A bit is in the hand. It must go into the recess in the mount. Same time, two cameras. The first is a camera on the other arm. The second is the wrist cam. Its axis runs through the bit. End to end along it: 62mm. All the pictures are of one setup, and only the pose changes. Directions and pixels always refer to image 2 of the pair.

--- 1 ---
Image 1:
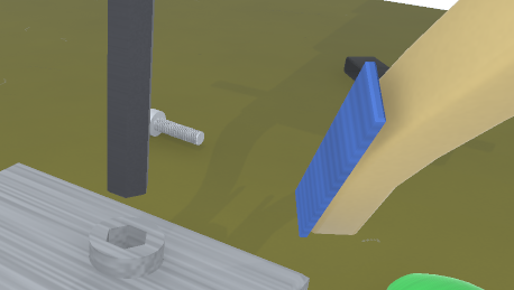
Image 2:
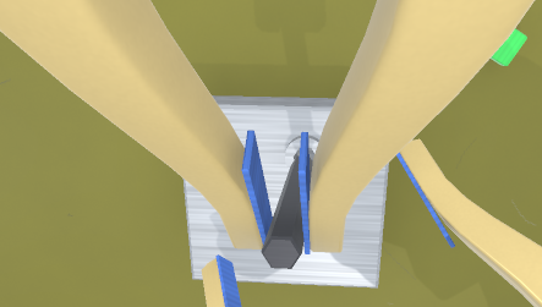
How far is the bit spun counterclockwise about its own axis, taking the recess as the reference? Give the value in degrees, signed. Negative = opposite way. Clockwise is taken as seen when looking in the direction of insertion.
0
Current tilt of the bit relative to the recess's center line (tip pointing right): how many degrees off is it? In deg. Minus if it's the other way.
0
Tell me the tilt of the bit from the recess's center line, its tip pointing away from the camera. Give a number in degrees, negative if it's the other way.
0
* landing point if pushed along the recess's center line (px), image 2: (305, 157)
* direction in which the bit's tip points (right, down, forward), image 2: [0.07, -0.37, 0.93]
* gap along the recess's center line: 0.010 m

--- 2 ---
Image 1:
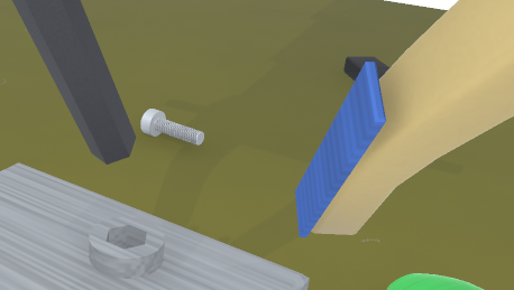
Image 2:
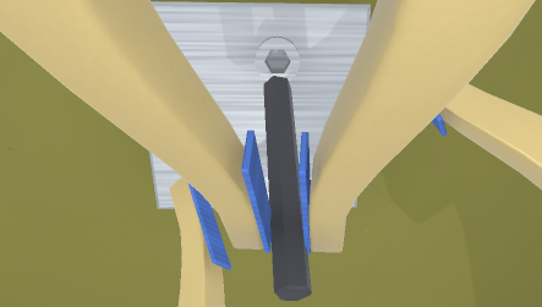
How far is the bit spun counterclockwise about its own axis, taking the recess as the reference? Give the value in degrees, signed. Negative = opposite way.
-14
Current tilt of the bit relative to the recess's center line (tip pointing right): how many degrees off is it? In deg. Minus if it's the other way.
-3
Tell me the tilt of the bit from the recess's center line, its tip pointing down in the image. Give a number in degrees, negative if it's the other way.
-31
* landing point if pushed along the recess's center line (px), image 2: (277, 74)
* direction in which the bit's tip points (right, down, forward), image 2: [-0.08, -0.84, 0.54]
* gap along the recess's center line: 0.020 m
